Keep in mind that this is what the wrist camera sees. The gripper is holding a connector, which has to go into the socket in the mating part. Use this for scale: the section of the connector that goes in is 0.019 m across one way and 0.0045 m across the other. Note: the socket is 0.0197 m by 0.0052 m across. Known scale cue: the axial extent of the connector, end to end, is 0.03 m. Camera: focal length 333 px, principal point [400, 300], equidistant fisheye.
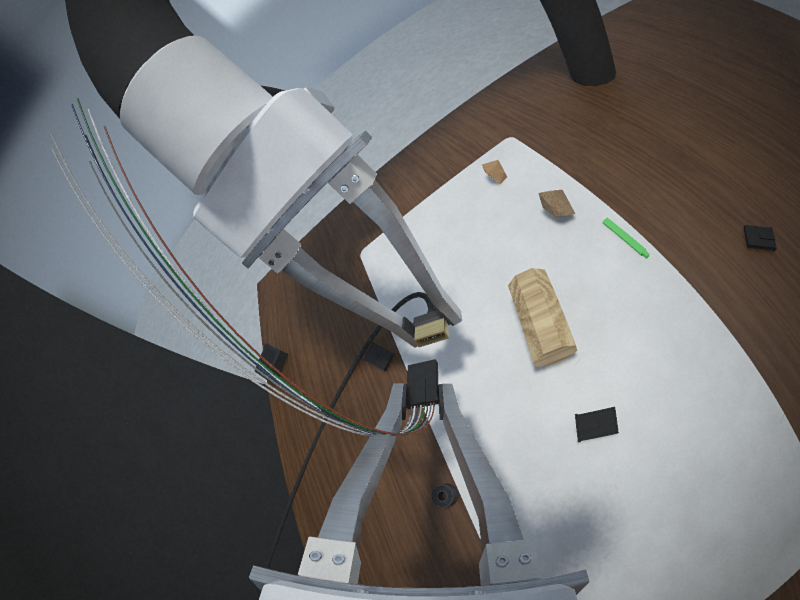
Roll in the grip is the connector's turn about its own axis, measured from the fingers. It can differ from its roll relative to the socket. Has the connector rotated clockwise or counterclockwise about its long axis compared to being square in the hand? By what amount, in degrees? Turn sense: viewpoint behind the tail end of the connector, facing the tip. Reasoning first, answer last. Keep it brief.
Across its tip, its midline runs from [408, 366] to [436, 360]
Square in the fingers, that would run from [407, 363] to [437, 363]
So it's rolled about 21° counterclockwise
Answer: Counterclockwise, 21 deg

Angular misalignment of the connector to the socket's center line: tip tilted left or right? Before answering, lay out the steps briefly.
Tip at [422, 363]
20 mm back along its center line: [422, 390]
If it were straight, that would be at [421, 388]
The difference has a component of 1.1 px right
At about 1.68 px/mm, that's 1.1 / 1.68 = 0.7 mm
Its tail end leans asin(0.7 / 20) = 2° that way, so its tip points left
Answer: Left

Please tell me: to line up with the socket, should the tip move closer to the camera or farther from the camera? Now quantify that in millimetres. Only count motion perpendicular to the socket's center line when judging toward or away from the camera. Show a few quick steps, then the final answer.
Tip at [422, 363], socket at [431, 339]
Gap along the axis ≈ 18.2 mm
Pushed straight in, it lands at [423, 343]
Its miss has a component of 4.9 px farther from the camera
Scale that way ≈ 1.08 px/mm
Offset = 4.9 / 1.08 = 4.5 mm
Answer: Closer, 4.5 mm

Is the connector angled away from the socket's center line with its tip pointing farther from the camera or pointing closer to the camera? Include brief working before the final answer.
If it were straight, the connector would be seen about 48° from end-on
It's seen about 55° from end-on
Its tail end leans 55 - 48 = 7° farther from the camera, so its tip points closer to the camera
Answer: Closer

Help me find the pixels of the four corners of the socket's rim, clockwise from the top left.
[416, 340], [443, 332], [446, 337], [419, 345]

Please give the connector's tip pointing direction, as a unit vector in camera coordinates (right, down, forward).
[0.04, -0.70, 0.72]
